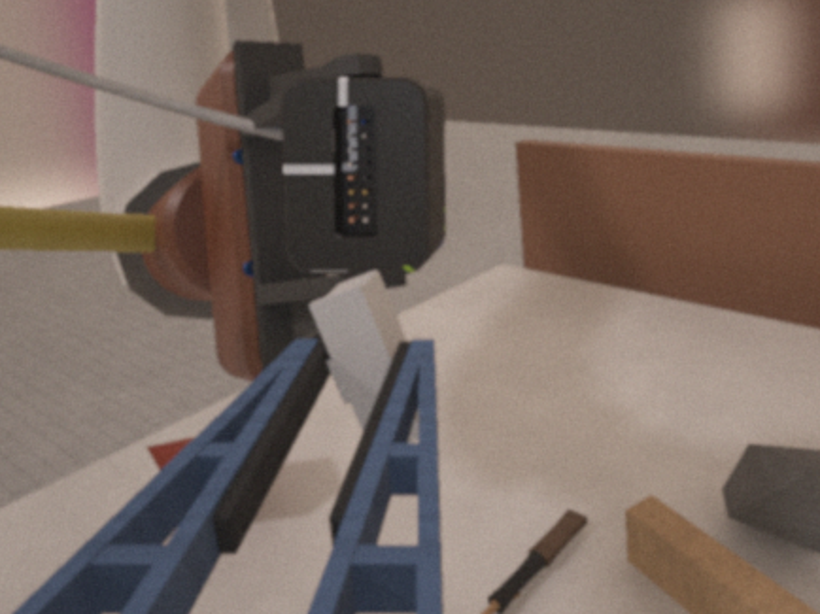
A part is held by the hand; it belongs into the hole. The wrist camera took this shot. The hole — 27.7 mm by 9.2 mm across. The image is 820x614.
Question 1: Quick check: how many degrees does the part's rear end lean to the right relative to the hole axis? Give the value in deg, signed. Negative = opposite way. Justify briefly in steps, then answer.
Leading end at (383,341)
10 mm back along its center line: (373,360)
If it were straight, that would be at (369,359)
The difference has a component of 3.9 px to the right
At about 5.64 px/mm, that's 3.9 / 5.64 = 0.7 mm
Its rear end leans asin(0.7 / 10) = 4° that way, so its leading end points to the left
Answer: 4
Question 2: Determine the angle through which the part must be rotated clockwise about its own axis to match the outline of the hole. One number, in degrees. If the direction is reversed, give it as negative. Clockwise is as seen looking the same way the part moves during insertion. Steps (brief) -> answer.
Across its leading end, its midline runs from (356,276) to (409,404)
Matched to the hole, that would run from (382,272) to (384,409)
So it's rolled about 21° anticlockwise
Answer: 21
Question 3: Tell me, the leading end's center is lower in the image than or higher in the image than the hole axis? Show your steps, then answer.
Leading end at (383,341), hole at (355,171)
Gap along the axis ≈ 16.2 mm
Pushed straight in, it lands at (402,317)
Its miss has a component of 145.2 px toward the bottom of the picture
Scale that way ≈ 4.67 px/mm
Offset = 145.2 / 4.67 = 31.1 mm
Answer: Lower
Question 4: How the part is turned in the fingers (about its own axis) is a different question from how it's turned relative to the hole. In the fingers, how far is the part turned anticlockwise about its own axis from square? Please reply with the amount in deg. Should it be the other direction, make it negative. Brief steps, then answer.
Across its leading end, its midline runs from (356,276) to (409,404)
Square in the fingers, that would run from (382,272) to (385,409)
So it's rolled about 21° anticlockwise
Answer: 21
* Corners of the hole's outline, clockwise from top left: (331,105), (375,105), (378,236), (335,236)
